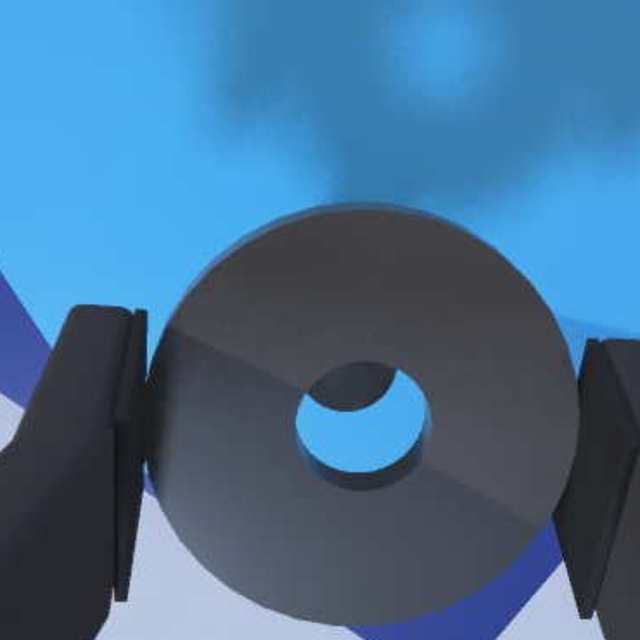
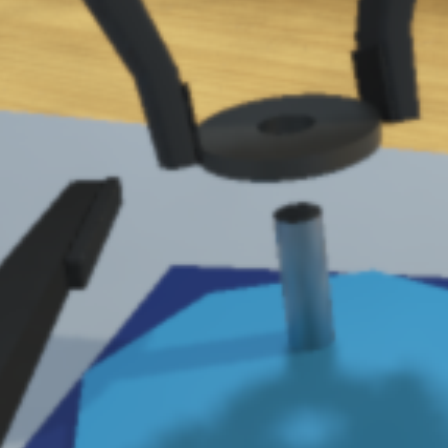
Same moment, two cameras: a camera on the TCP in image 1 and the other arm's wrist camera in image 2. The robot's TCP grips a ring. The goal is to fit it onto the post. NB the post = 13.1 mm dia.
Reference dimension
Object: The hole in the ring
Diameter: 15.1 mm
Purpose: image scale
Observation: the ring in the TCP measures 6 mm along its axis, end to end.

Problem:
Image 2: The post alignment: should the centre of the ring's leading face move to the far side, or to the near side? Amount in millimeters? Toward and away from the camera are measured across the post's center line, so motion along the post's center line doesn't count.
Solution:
Near side, 0.5 mm
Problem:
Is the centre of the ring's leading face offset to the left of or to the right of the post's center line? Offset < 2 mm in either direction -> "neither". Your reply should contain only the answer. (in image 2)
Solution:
neither
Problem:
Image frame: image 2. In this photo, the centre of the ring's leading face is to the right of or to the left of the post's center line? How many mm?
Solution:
Left, 0.3 mm
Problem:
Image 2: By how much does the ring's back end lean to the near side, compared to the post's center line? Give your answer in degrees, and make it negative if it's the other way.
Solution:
-1
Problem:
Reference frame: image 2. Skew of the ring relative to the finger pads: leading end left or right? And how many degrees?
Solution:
Can't tell exactly from this view: somewhere between 17° left and 16° right. I'd look again from closer, or from another side.
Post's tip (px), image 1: [347, 363]
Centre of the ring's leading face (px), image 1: [359, 410]
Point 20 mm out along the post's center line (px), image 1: [359, 409]
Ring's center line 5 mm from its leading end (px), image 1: [363, 424]
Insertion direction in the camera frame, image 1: [-0.10, -0.25, 0.96]
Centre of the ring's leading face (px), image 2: [288, 146]
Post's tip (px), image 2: [297, 212]
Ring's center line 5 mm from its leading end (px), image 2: [286, 127]
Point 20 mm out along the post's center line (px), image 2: [289, 141]
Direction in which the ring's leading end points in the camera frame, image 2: [0.10, 0.91, 0.41]
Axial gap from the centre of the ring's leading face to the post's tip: 18.7 mm
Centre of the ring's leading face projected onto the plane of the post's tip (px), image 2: [296, 212]
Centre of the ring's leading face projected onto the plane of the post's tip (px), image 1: [348, 367]
